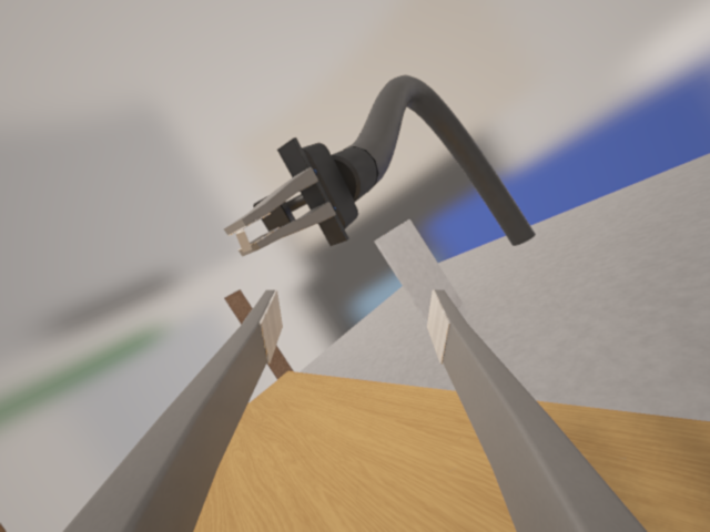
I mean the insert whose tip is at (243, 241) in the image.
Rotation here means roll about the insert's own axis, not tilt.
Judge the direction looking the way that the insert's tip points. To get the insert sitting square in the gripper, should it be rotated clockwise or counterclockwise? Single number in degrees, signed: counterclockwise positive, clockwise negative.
-11.3
